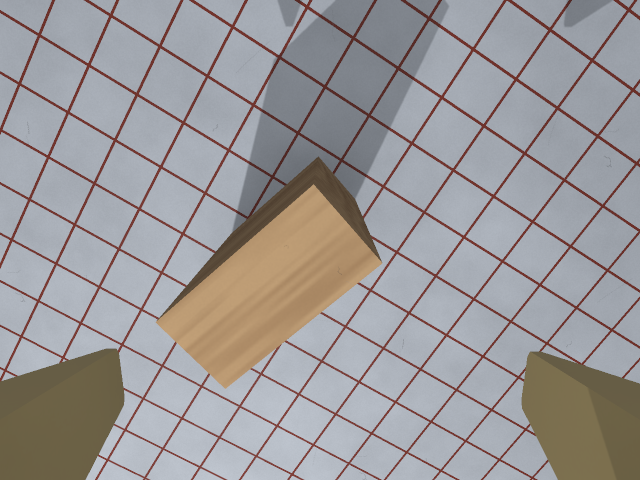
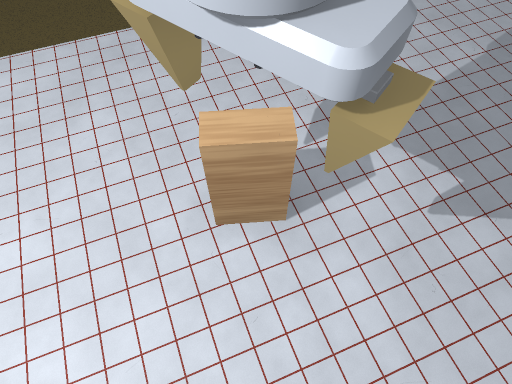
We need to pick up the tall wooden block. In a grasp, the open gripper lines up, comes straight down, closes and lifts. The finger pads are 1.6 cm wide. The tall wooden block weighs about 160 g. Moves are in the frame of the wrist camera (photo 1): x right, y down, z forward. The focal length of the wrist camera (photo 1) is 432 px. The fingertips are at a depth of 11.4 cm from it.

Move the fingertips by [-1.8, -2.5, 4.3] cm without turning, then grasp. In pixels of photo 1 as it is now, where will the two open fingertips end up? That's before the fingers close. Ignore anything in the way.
[127, 269] and [418, 271]

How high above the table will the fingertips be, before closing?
9.9 cm

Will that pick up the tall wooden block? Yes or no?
Yes

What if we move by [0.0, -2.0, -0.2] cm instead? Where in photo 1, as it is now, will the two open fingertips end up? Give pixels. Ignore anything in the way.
[116, 302] and [526, 304]
